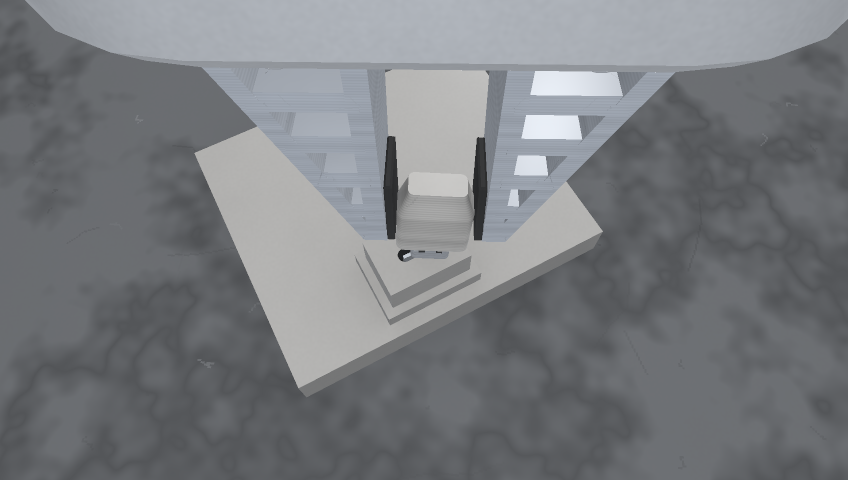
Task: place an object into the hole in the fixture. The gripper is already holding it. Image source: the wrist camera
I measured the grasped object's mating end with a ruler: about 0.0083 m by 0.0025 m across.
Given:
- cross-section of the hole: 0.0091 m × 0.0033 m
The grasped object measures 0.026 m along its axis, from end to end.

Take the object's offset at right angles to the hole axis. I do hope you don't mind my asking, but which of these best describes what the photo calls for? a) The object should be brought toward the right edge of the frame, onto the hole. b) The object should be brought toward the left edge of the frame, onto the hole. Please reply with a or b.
b

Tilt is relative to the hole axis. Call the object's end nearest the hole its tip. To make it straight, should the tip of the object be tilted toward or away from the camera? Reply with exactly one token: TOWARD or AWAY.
AWAY

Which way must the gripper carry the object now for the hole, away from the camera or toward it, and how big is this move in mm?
Away from the camera, 1.9 mm.

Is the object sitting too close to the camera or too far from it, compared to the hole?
Too close

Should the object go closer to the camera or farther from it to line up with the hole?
Farther

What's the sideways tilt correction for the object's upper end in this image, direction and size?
Left, 3.7°

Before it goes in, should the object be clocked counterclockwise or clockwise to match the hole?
counterclockwise
